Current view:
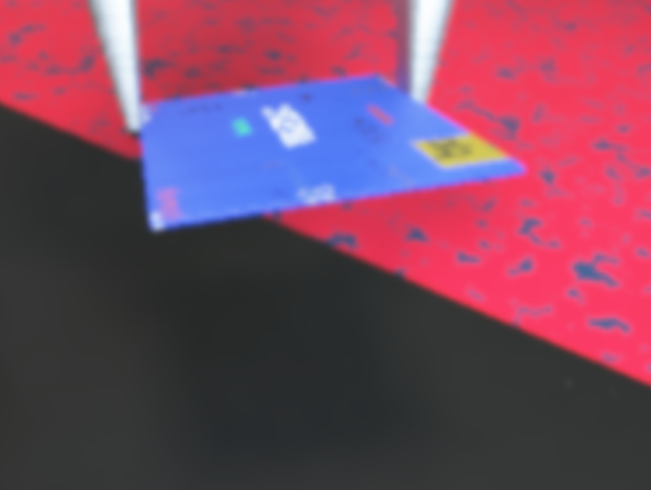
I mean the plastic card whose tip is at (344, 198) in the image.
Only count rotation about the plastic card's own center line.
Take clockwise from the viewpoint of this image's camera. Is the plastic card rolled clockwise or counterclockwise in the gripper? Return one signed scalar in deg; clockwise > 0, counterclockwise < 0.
-8
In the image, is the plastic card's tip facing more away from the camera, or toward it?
toward
